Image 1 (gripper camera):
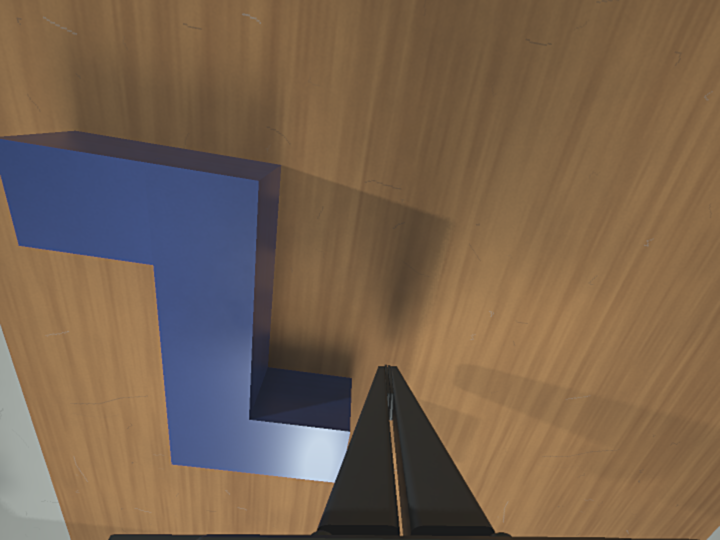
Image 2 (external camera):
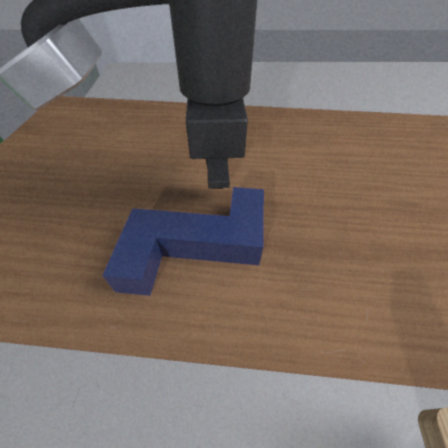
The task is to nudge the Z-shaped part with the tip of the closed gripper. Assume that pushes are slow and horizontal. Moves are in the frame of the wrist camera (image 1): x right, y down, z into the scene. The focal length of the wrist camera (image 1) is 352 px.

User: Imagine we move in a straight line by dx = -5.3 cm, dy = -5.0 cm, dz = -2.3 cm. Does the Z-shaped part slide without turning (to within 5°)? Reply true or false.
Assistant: false

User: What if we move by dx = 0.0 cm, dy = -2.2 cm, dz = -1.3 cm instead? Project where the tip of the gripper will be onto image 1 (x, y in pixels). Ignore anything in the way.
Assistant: [389, 322]
